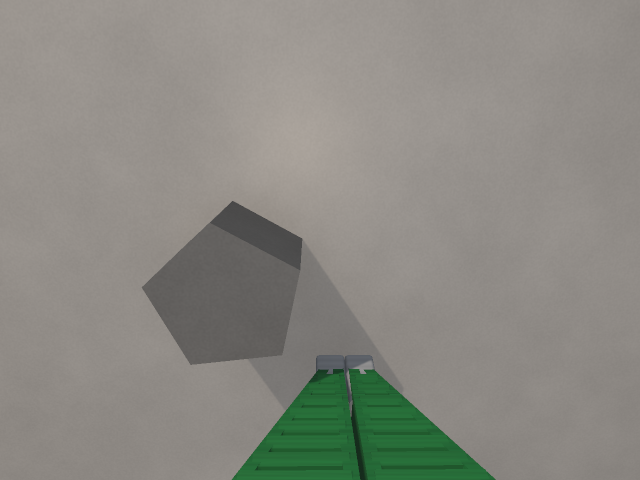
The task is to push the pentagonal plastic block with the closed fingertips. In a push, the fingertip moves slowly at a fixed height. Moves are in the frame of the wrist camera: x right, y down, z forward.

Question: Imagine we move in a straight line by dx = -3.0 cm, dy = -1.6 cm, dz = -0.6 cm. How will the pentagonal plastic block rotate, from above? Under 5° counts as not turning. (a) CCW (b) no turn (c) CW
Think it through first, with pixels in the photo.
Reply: The push goes from (343, 363) to (251, 318).
In the photo, it goes mostly left.
The center of mass is at (235, 281). Projected to the push's height, it's at (239, 272).
The push's line passes below the center of mass.
Pushing left, below the center of mass, turns it clockwise.
Answer: c
